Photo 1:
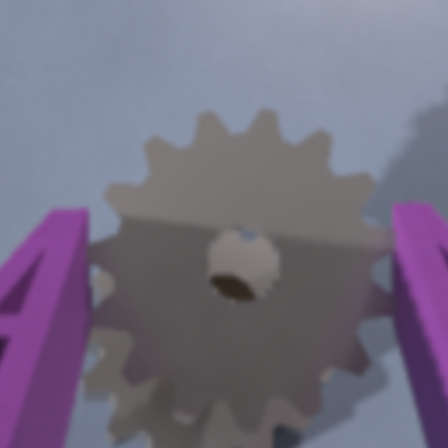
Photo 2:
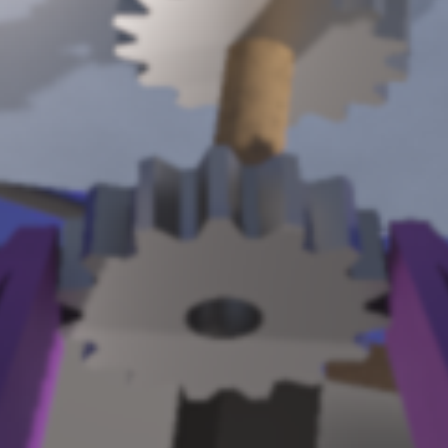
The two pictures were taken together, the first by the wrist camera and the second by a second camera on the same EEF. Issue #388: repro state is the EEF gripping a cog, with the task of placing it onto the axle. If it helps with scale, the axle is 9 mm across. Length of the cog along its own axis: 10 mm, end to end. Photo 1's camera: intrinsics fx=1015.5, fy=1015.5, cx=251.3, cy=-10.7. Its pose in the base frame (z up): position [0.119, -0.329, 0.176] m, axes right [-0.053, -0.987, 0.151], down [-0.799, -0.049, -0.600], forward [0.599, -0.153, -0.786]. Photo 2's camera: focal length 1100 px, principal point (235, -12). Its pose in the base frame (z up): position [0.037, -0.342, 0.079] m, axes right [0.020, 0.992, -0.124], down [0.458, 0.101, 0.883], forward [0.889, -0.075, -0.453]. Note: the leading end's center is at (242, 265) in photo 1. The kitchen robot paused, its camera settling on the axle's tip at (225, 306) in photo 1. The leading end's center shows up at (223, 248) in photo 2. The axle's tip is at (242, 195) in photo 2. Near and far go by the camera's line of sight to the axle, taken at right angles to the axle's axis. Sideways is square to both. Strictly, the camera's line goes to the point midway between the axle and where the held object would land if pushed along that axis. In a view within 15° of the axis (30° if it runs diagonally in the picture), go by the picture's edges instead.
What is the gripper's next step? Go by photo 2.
Tilt the cog's tail end 7° left and 14° to the far side, pivoting on its leading end. Move the cog 1.5 mm right and 4.2 mm to the near side. Then slide it straight on.
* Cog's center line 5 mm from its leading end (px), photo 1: (242, 264)
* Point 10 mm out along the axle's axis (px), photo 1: (235, 288)
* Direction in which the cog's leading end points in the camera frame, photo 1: [-0.02, 0.29, 0.96]
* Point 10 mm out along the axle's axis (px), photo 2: (231, 274)
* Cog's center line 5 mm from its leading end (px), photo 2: (223, 284)
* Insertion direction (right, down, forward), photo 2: [0.12, -0.82, 0.56]
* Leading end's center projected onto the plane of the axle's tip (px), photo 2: (228, 207)
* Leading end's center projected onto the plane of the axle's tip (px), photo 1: (236, 276)
